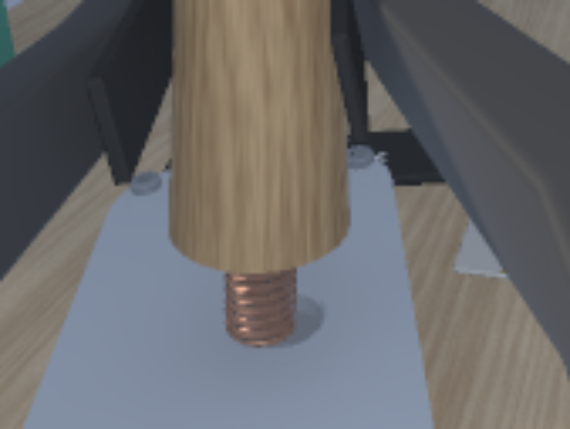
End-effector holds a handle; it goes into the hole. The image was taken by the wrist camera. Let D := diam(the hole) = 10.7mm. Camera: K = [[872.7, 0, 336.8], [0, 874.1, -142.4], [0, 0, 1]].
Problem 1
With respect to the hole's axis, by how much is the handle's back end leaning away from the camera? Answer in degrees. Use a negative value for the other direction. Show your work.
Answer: If it were straight, the handle would be seen about 52° from end-on
It's seen about 56° from end-on
Its back end leans 56 - 52 = 4° further from the camera, so its lower end points nearer to the camera
Answer: 4
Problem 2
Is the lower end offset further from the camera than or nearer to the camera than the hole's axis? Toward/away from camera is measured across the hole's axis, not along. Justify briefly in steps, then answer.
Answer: Lower end at (261, 325), hole at (284, 316)
Gap along the axis ≈ 0.8 mm
Pushed straight in, it lands at (261, 330)
Its miss has a component of 8.5 px nearer to the camera
Scale that way ≈ 4.94 px/mm
Offset = 8.5 / 4.94 = 1.7 mm
Answer: nearer
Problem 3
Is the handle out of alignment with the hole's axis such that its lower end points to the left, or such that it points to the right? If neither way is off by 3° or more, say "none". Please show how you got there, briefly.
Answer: Lower end at (261, 325)
30 mm back along its center line: (259, 115)
If it were straight, that would be at (231, 124)
The difference has a component of 28.4 px to the right
At about 7.61 px/mm, that's 28.4 / 7.61 = 3.7 mm
Its back end leans asin(3.7 / 30) = 7° that way, so its lower end points to the left
Answer: left
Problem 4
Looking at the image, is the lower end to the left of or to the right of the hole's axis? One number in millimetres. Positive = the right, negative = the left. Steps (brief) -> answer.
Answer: Lower end at (261, 325), hole at (284, 316)
Gap along the axis ≈ 0.8 mm
Pushed straight in, it lands at (261, 330)
Its miss has a component of 24.0 px to the left
Scale that way ≈ 7.28 px/mm
Offset = 24.0 / 7.28 = 3.3 mm
Answer: -3.3
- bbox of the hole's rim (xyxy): [246, 290, 321, 344]
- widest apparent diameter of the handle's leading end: 70 px
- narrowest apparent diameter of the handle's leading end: 44 px
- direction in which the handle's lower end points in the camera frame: [0.00, 0.99, 0.11]
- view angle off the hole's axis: 53°
